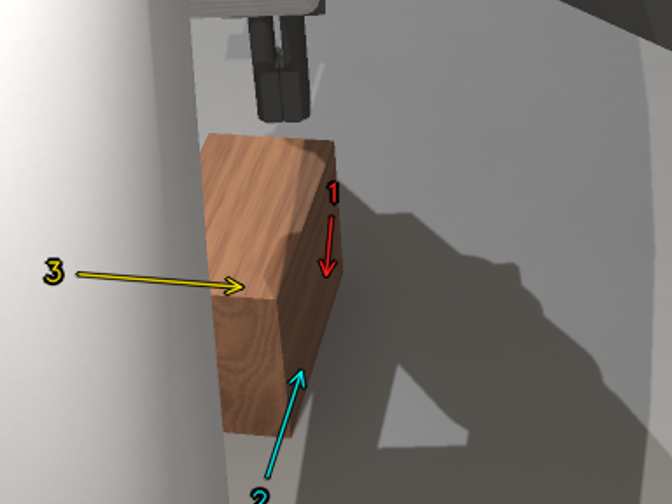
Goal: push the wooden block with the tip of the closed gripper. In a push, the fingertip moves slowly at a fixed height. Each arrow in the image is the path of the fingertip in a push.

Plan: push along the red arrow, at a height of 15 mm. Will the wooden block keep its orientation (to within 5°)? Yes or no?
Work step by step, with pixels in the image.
The push goes from [331, 217] to [326, 275].
In the image, it goes mostly down.
The center of mass is at [248, 279]. Projected to the push's height, it's at [253, 317].
The push's line passes right of the center of mass.
Pushing down, right of the center of mass, turns it clockwise.
Answer: No
